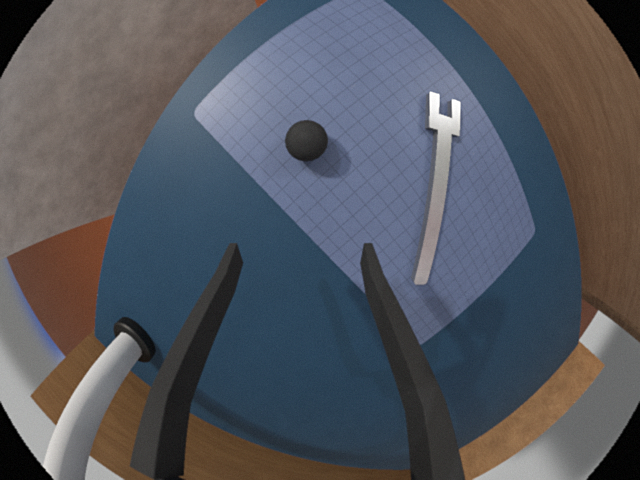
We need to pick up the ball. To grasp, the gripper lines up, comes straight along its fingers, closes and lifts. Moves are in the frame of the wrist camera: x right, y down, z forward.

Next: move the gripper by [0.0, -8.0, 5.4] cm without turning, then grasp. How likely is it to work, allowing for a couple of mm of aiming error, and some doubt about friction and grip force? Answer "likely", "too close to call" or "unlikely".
too close to call

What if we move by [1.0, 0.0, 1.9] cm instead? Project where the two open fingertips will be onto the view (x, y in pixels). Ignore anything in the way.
[264, 252] and [370, 251]

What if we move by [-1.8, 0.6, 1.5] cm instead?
[223, 260] and [329, 261]

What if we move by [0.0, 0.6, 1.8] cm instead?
[249, 261] and [356, 261]

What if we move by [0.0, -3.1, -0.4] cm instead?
[238, 201] and [362, 200]

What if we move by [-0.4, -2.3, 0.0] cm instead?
[234, 216] and [355, 215]

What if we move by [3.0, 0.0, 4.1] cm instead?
[297, 250] and [389, 250]

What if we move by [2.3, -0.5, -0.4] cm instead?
[275, 244] and [400, 244]

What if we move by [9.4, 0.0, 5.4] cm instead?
[375, 249] and [447, 248]
